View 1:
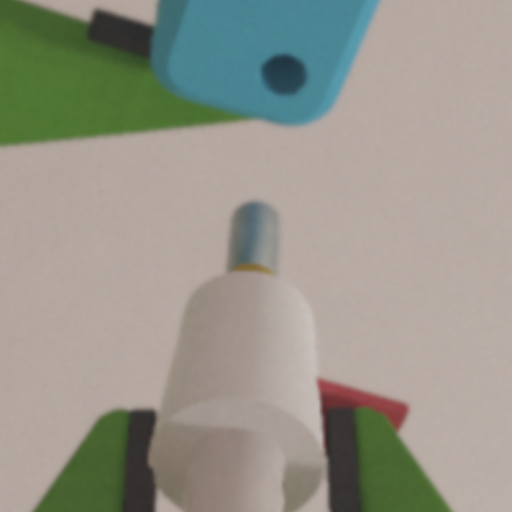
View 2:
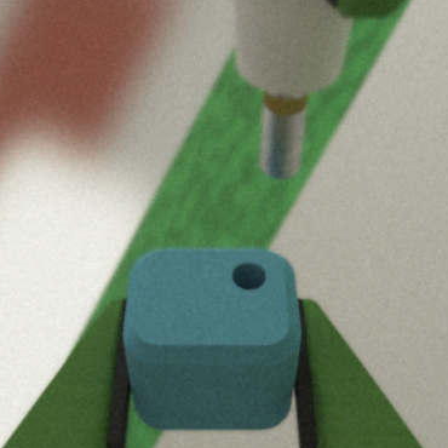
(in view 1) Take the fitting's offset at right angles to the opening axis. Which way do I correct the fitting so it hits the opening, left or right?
right
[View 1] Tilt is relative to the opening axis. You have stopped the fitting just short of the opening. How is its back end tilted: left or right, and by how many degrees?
Left, 3°
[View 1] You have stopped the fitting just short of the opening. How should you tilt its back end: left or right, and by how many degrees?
Right, 3°
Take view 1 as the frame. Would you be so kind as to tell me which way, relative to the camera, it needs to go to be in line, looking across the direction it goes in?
Toward the camera
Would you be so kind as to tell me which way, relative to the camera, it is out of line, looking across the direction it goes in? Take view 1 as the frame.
Away from the camera
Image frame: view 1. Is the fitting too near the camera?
No
